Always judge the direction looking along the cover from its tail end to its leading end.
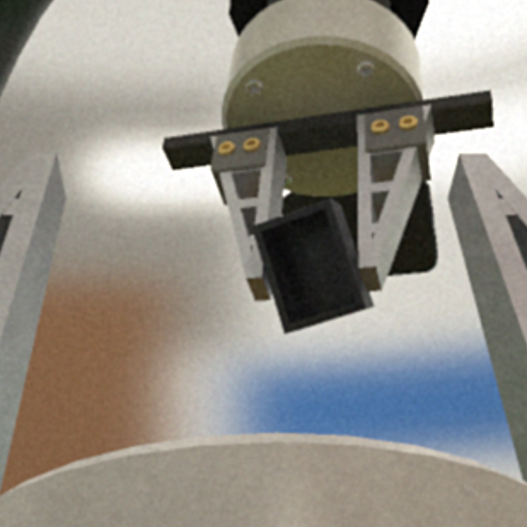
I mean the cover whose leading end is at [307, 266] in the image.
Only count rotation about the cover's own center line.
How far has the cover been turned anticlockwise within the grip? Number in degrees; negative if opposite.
-13
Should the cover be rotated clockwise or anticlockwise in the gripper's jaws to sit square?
Anticlockwise
